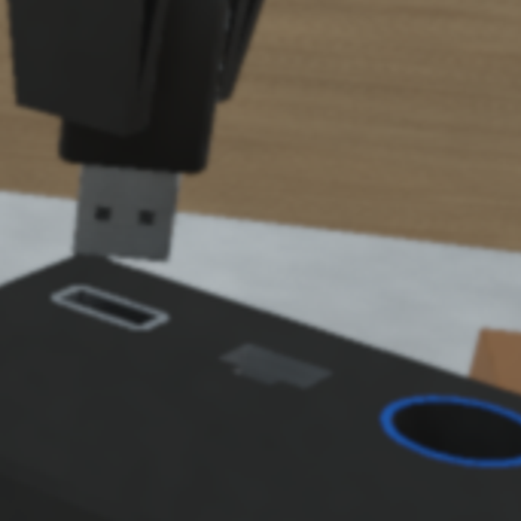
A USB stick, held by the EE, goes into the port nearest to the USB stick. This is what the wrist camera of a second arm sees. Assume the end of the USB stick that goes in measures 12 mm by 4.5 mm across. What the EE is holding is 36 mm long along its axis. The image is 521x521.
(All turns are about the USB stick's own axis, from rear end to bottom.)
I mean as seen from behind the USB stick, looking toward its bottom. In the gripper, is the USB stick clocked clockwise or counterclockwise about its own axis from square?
Counterclockwise
